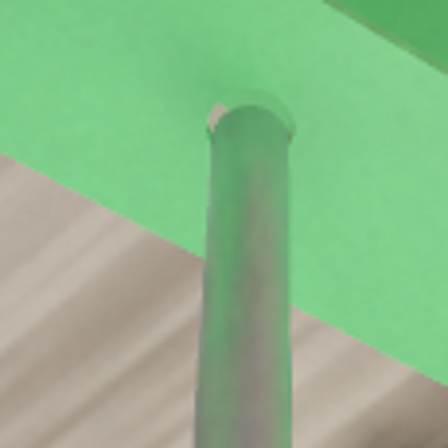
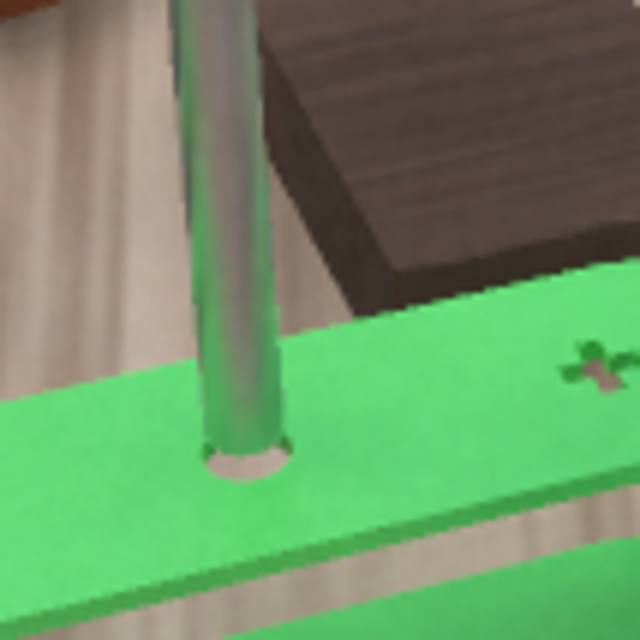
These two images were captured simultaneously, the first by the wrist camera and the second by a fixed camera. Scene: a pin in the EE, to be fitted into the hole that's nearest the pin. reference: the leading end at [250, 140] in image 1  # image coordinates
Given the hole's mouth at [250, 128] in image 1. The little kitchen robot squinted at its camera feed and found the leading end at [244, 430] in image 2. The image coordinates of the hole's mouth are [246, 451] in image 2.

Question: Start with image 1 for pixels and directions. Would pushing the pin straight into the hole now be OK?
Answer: Yes. It's lined up and straight, so guide it straight in.

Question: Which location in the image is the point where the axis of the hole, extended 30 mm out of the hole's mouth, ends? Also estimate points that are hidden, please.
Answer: [245, 311]

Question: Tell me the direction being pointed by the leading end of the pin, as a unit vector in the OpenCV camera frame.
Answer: [-0.01, -0.60, 0.80]

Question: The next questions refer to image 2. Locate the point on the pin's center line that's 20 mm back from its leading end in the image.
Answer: [229, 241]

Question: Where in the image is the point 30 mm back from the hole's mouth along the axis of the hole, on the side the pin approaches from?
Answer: [223, 164]

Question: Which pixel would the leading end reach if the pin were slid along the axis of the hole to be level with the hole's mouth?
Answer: [246, 451]

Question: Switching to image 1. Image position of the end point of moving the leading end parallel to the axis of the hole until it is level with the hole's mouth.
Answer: [250, 128]
